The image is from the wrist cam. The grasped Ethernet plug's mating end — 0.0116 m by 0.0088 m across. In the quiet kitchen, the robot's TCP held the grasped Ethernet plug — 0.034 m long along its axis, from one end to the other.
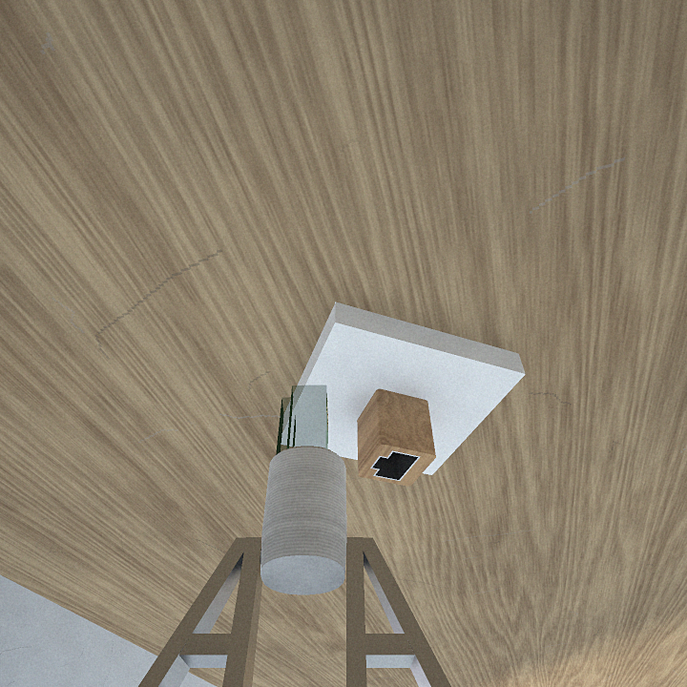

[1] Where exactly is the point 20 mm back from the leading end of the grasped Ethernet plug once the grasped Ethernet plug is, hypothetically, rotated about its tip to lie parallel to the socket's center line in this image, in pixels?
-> (305, 497)
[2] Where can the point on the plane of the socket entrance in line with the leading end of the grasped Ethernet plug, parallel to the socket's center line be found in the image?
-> (313, 364)
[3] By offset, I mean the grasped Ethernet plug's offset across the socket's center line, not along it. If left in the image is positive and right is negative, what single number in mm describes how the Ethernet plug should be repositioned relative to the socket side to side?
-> -19.1 mm
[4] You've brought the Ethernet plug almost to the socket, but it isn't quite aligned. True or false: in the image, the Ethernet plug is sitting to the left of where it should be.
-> True
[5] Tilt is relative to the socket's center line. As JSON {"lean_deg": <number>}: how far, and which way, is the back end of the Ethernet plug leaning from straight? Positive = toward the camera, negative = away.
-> {"lean_deg": 3}
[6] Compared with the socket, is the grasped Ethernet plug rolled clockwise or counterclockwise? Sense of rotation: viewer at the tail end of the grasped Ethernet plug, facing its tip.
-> Counterclockwise
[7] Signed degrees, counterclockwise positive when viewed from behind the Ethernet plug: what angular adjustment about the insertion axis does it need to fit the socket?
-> -20
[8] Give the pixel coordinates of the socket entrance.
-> (396, 466)
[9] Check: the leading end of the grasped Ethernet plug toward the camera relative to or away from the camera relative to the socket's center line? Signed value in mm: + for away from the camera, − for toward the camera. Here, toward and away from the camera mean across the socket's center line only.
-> -40.9
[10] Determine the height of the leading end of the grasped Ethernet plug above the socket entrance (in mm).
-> 10.9
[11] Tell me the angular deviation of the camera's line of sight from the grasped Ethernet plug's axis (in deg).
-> 48
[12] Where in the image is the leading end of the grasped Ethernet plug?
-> (310, 404)
